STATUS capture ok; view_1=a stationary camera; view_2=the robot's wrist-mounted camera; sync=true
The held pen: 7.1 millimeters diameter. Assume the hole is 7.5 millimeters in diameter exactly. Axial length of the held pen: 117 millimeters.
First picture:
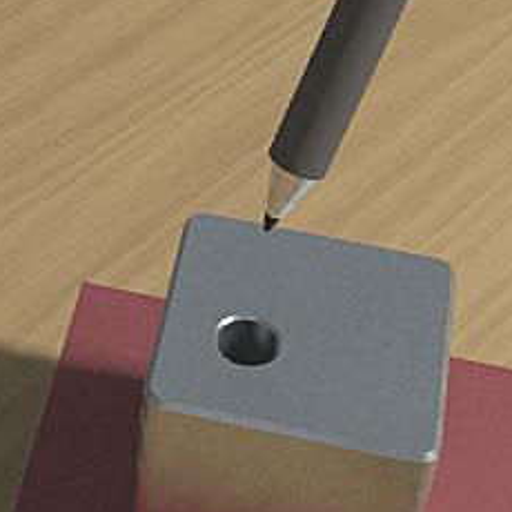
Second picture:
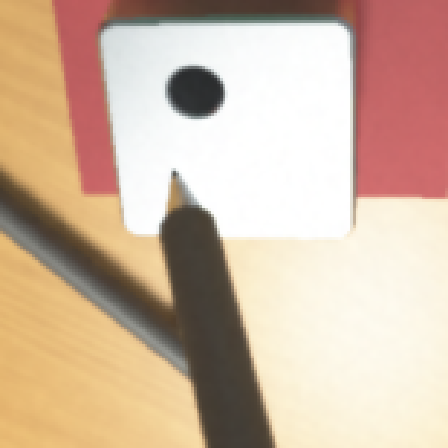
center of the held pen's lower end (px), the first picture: (266, 230)
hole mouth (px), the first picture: (247, 340)
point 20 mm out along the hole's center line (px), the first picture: (266, 223)
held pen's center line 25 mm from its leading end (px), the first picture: (350, 47)
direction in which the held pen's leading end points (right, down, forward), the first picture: [-0.32, 0.86, 0.40]
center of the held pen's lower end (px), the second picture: (173, 169)
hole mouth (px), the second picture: (195, 92)
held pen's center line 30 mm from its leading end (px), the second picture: (221, 366)
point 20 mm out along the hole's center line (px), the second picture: (173, 172)
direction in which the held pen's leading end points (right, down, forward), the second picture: [-0.20, -0.81, 0.56]
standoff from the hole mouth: 19 mm
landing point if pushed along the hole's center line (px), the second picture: (194, 93)
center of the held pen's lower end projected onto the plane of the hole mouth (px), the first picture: (247, 341)
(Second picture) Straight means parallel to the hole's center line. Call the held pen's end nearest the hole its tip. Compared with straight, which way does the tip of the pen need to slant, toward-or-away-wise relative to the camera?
Away from the camera
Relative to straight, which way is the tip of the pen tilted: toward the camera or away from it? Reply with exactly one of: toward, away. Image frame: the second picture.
toward
